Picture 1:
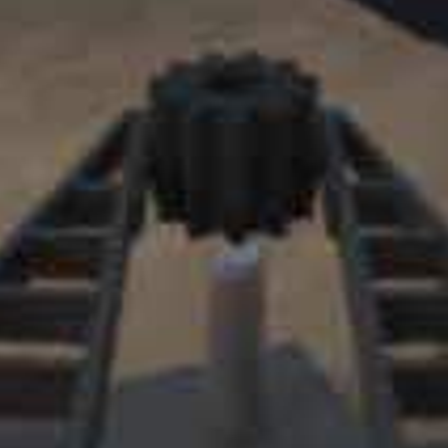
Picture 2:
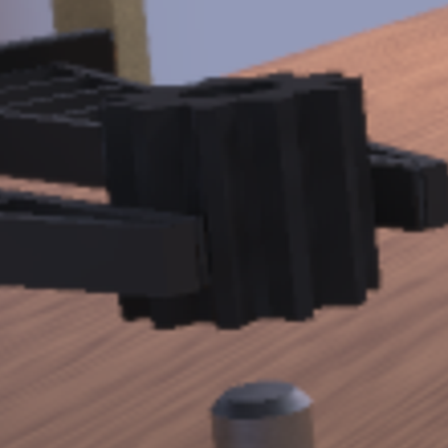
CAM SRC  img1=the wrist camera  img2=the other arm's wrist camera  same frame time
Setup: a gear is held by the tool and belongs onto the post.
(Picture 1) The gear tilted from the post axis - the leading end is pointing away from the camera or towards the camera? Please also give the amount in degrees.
Away, 1.1°
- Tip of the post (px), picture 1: x=235, y=254
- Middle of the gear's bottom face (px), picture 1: x=235, y=204
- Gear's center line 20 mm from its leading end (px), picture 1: x=234, y=97
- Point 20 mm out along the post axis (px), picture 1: x=235, y=151
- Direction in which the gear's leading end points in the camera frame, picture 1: [0.01, 0.96, 0.29]
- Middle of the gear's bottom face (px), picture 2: x=250, y=300
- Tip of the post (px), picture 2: x=259, y=391
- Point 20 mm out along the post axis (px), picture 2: x=241, y=208
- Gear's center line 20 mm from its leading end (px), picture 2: x=232, y=114
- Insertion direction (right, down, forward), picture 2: [0.09, 0.98, 0.18]
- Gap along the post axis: 10 mm
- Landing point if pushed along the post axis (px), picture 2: x=259, y=390
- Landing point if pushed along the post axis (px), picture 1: x=235, y=254
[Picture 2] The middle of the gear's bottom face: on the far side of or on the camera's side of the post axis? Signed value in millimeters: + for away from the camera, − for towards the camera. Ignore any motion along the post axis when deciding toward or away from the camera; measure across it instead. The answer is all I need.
0
